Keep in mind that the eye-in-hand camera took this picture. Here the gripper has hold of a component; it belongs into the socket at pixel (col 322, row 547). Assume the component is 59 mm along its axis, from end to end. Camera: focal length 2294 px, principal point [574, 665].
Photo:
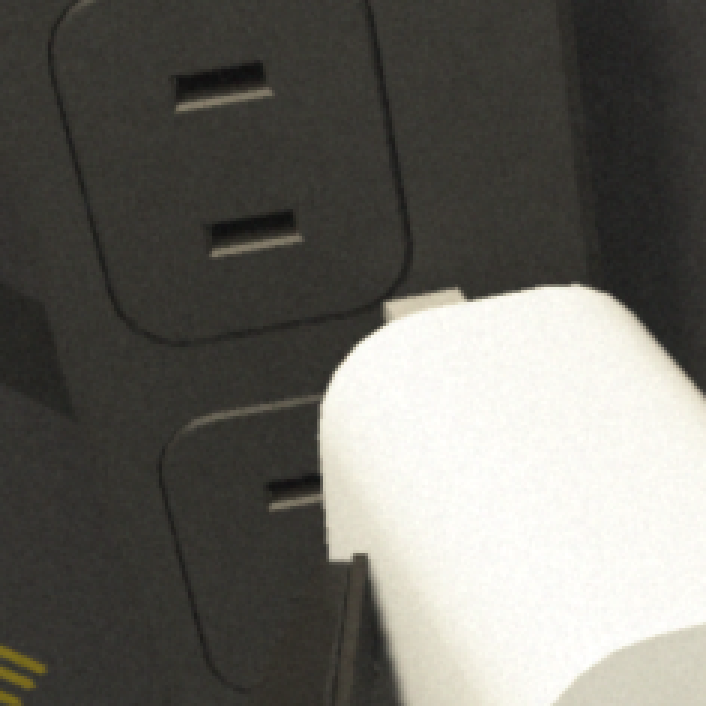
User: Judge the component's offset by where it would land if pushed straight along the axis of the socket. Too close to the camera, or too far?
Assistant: Too close.

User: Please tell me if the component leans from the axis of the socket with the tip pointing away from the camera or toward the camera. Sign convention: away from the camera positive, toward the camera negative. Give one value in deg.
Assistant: -1

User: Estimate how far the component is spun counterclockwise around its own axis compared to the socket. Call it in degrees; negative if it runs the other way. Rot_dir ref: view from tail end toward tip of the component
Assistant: -6

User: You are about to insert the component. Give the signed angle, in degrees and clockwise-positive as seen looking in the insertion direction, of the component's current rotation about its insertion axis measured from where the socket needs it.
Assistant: +6°

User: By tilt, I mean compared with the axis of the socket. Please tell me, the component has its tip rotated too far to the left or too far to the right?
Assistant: Too far to the left.

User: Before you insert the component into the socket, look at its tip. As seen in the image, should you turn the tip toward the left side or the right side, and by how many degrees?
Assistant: The right side, 12 degrees

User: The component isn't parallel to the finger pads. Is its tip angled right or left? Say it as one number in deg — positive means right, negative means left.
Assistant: -22

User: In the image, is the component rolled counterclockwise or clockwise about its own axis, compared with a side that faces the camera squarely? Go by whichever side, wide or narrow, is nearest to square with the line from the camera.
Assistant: clockwise

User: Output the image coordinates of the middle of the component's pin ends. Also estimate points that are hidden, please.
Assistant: [423, 369]

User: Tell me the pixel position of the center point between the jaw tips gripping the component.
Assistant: [617, 604]

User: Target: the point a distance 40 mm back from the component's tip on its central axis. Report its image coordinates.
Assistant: [604, 632]

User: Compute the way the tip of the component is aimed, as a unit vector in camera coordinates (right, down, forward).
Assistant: [-0.37, -0.56, 0.74]

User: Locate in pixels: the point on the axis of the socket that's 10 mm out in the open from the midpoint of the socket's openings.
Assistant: [332, 612]

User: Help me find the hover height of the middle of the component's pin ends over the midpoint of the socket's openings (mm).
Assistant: 1.7 mm

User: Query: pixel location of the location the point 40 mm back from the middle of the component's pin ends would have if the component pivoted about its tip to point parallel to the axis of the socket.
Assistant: [491, 650]

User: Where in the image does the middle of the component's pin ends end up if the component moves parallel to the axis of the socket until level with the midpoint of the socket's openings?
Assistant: [420, 359]
